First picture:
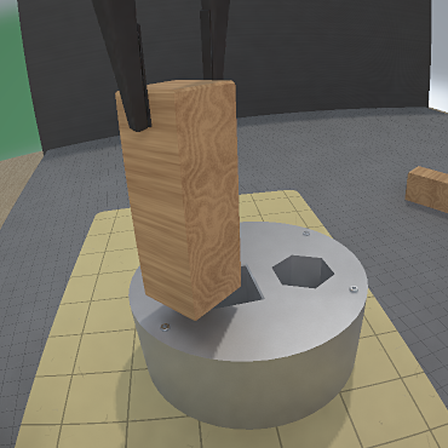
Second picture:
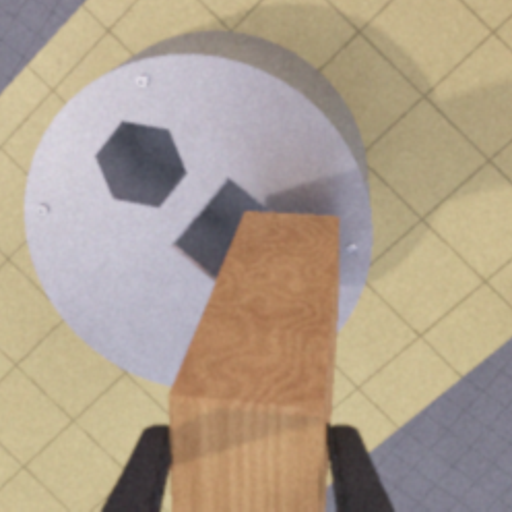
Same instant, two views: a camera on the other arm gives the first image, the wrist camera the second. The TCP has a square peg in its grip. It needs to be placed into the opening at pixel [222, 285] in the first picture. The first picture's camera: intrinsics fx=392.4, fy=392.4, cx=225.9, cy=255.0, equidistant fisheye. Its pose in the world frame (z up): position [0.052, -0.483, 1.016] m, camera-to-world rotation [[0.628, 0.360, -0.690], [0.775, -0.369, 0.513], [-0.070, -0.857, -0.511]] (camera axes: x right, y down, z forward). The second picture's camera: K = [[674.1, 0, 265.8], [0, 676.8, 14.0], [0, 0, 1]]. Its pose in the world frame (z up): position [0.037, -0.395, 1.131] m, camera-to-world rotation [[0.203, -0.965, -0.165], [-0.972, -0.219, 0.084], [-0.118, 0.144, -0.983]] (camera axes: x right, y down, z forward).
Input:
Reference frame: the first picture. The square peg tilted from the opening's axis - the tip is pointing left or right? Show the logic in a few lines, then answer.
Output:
Tip at (193, 292)
50 mm back along its center line: (184, 198)
If it were straight, that would be at (180, 199)
The difference has a component of 3.4 px right
At about 2.28 px/mm, that's 3.4 / 2.28 = 1.5 mm
Its rear end leans asin(1.5 / 50) = 2° that way, so its tip points left
So: Left
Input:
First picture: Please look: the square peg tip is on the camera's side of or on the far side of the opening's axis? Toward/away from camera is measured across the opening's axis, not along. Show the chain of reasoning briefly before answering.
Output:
The first picture: tip at (193, 292), opening at (222, 285)
The second picture: tip at (292, 257), opening at (236, 242)
Let g be the gap along the axis, d the offset away from the first picture's camera, and s the offset to the right in the first picture
s ≈ -15.6 mm
In the first picture it looks -1.9 mm out along the axis: 0.82 g + 0.57 d + 0.03 s = -1.9
In the second picture it looks 20.9 mm across the axis (right is positive): -0.45 d - 0.89 s = 20.9
Solving: g = 9.1 mm, d = -15.6 mm
So: Camera's side
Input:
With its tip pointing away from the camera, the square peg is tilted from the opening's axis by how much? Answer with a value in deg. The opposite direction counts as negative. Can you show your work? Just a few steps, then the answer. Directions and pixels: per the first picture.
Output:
If it were straight, the square peg would be seen about 54° from end-on
It's seen about 55° from end-on
Its rear end leans 55 - 54 = 1° away from the camera, so its tip points towards the camera
So: -1
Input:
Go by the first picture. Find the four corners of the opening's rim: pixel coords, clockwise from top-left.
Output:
(186, 274), (245, 264), (262, 298), (196, 311)
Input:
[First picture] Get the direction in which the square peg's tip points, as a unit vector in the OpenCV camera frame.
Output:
[0.04, 0.86, 0.50]
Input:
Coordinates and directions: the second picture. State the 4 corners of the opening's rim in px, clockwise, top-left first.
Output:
(228, 179), (301, 238), (244, 303), (173, 245)
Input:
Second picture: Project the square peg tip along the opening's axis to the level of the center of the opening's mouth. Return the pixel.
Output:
(294, 245)
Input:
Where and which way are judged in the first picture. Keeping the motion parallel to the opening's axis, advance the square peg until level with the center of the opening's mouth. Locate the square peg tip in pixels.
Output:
(195, 306)
